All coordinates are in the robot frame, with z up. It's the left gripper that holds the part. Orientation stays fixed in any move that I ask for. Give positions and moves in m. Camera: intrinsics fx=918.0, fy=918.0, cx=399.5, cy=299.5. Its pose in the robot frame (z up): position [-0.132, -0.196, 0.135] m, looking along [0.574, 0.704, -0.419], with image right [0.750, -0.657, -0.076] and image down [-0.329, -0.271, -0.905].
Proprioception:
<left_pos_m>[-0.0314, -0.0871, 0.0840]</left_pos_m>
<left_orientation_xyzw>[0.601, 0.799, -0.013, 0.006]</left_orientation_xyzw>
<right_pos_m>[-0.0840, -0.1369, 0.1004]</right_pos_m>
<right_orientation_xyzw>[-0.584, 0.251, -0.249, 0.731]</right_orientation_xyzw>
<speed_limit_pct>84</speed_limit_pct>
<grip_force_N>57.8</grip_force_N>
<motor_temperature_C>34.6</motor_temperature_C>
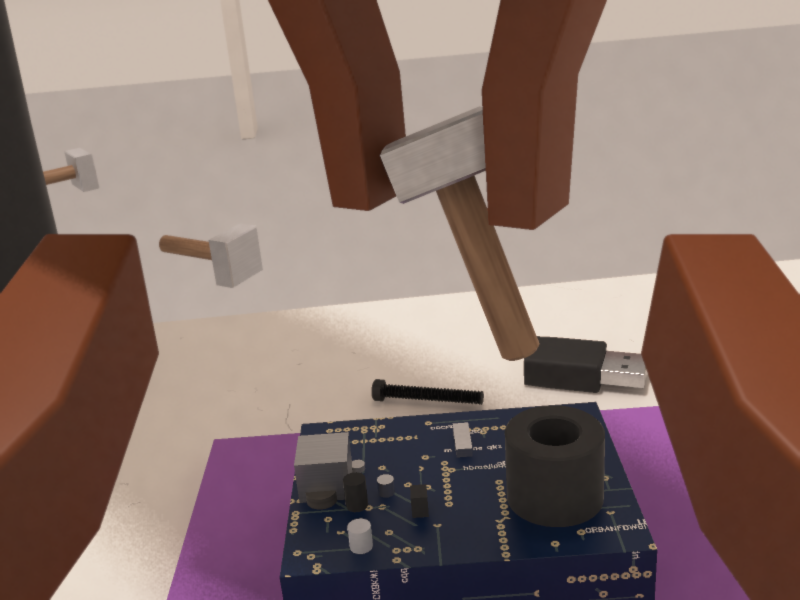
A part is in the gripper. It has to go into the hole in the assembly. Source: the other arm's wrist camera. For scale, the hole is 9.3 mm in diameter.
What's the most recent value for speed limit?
84%
